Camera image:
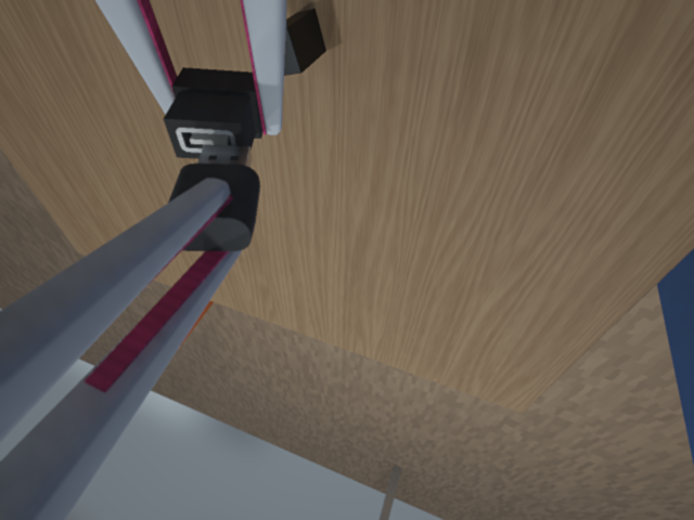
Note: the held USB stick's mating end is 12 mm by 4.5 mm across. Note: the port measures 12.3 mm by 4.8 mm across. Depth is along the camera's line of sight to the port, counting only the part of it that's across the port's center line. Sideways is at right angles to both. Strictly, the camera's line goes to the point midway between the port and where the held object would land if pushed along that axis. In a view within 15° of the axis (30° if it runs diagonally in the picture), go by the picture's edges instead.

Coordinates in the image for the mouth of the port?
(207, 141)
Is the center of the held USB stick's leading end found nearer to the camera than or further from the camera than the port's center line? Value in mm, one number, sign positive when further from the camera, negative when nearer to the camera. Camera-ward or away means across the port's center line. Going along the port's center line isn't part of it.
0.0
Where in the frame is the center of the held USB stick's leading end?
(228, 152)
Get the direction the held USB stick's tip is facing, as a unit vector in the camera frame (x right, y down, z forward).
[-0.06, -0.75, 0.66]
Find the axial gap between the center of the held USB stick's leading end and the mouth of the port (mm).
0.7
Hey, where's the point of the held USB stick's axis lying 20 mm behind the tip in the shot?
(215, 201)
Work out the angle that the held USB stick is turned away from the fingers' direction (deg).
26
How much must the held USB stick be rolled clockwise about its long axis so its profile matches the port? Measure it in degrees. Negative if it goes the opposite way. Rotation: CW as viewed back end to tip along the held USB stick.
-1
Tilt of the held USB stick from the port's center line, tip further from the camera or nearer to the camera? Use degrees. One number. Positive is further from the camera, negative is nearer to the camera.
5
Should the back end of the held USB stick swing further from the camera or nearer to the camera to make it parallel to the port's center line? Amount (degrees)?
5° further
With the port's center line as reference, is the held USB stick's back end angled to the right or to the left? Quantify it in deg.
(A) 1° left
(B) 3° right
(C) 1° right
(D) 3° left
B
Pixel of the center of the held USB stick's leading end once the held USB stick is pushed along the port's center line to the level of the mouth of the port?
(228, 151)
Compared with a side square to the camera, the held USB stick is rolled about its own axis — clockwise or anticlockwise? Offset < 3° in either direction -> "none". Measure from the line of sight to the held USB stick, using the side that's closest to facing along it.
Anticlockwise
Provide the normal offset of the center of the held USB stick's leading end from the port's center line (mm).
5.7
